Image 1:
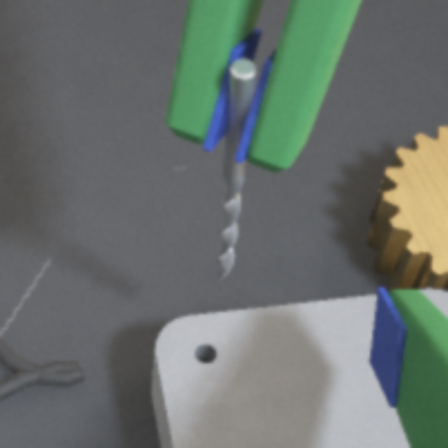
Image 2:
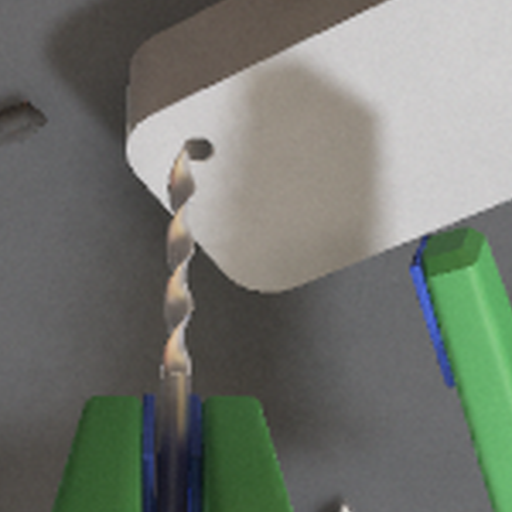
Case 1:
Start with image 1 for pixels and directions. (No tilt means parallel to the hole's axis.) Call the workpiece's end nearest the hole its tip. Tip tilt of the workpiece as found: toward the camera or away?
As found, the tip is tilted 6° away from the camera.

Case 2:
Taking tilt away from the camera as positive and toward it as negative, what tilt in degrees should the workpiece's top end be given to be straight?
+6°

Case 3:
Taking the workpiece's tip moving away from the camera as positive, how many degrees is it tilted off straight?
6°

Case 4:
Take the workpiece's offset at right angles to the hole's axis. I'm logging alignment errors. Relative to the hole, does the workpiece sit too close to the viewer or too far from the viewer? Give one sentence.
It sits too far from the viewer.

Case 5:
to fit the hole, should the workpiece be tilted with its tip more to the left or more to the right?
left
